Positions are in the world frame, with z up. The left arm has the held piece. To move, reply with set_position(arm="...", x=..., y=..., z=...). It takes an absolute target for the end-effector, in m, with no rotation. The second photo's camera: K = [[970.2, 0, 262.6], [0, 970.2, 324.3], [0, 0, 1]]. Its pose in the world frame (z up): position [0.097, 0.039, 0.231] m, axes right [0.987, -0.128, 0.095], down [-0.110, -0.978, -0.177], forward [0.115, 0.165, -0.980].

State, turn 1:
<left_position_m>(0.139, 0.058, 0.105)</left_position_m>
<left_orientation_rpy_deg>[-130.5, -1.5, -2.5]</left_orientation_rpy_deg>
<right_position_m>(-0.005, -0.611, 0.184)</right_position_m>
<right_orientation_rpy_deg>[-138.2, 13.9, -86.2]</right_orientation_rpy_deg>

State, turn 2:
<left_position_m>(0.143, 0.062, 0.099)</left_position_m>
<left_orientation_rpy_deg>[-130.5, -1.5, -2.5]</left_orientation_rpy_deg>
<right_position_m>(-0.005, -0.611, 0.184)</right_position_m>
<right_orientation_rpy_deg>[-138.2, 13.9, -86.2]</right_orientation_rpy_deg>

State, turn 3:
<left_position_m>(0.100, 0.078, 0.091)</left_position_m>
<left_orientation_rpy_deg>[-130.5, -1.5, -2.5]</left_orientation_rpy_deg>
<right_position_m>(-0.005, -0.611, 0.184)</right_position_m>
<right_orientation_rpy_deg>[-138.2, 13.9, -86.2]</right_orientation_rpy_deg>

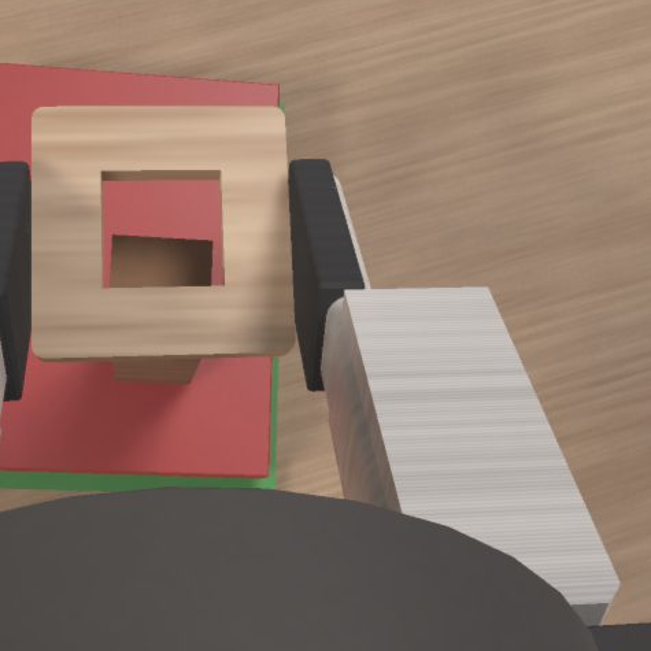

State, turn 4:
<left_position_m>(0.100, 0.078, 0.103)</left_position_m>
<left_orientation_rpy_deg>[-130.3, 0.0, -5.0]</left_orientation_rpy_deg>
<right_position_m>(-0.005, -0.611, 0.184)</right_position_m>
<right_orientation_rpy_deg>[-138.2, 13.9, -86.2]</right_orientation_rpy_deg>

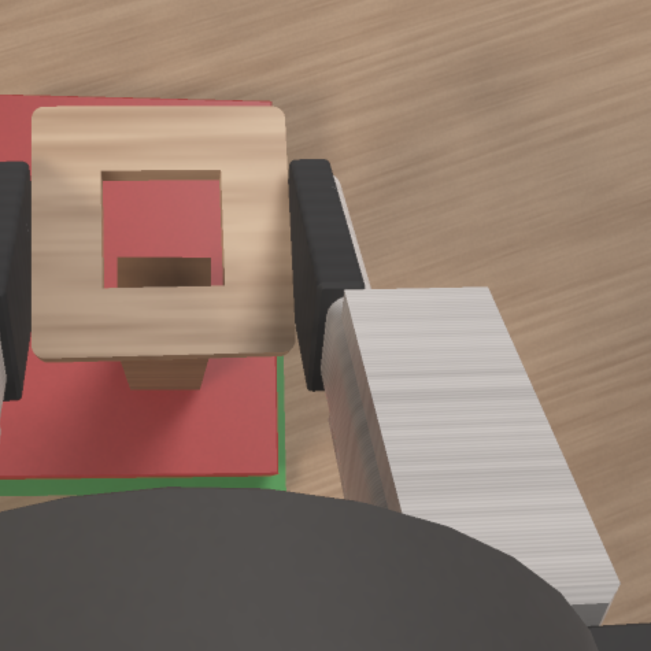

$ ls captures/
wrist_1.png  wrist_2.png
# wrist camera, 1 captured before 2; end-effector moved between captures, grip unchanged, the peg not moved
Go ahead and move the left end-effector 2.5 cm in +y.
set_position(arm="left", x=0.100, y=0.103, z=0.103)

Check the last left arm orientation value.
[-130.3, 0.0, -5.0]

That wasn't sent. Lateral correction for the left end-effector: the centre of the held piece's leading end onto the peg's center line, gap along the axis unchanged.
set_position(arm="left", x=0.100, y=0.073, z=0.103)

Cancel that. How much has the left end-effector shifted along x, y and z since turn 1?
(-0.039, 0.020, -0.002)
